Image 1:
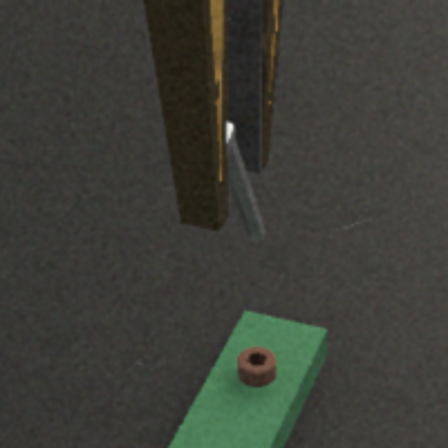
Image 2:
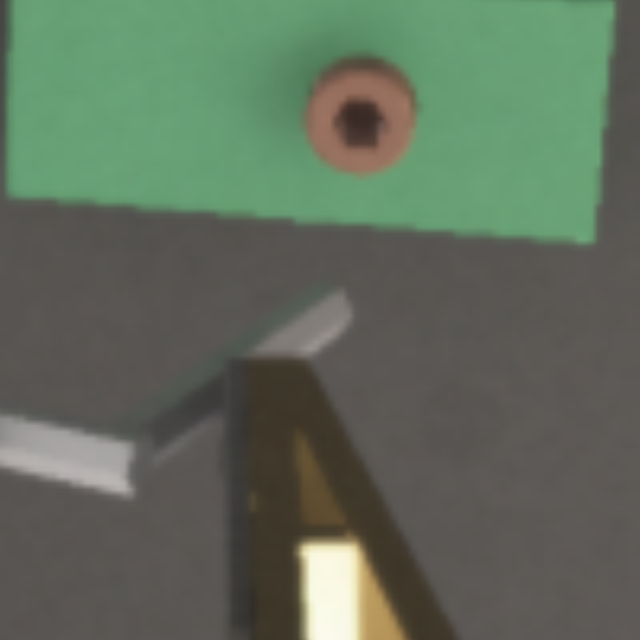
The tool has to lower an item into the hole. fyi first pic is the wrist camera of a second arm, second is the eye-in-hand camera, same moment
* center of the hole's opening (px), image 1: (256, 358)
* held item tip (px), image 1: (257, 234)
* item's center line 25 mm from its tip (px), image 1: (229, 154)
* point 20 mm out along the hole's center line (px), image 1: (251, 288)
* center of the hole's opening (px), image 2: (358, 124)
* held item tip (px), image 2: (329, 307)
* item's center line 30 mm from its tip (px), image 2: (113, 458)
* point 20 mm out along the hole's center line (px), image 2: (336, 212)
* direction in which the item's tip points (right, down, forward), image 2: [0.45, -0.25, 0.86]
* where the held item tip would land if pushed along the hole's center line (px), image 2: (367, 146)
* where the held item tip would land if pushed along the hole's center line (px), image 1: (265, 358)

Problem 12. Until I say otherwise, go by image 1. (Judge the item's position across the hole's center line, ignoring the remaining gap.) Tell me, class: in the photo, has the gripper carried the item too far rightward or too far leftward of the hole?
It has carried it too far rightward.

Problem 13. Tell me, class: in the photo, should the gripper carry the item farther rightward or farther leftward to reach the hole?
It should carry it farther leftward.

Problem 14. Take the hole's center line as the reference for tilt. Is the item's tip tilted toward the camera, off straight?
No.

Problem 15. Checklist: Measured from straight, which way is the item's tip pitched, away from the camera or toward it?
The tip is pitched 18° away from the camera.

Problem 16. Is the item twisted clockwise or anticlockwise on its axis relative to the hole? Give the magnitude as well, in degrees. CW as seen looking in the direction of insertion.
Unclear from this view: somewhere between 24° clockwise and 8° anticlockwise. A closer look or another angle would help.

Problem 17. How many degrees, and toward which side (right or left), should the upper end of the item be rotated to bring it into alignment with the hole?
9° to the right

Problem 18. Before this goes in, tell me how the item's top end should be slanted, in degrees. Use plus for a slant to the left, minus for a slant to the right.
-9°

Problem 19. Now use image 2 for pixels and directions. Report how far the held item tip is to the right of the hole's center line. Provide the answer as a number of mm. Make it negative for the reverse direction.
1.1

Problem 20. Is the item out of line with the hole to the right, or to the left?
right
